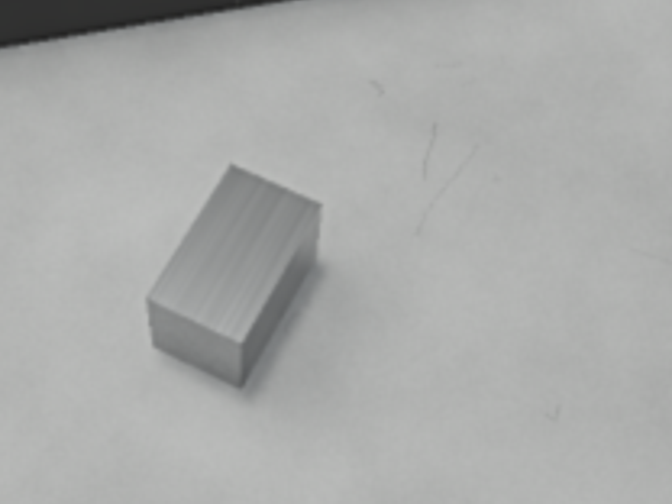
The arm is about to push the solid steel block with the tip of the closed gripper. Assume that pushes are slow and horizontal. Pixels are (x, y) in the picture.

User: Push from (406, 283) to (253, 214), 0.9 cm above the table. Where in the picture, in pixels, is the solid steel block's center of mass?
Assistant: (235, 276)

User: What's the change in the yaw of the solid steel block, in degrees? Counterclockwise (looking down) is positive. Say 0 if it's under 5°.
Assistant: 42
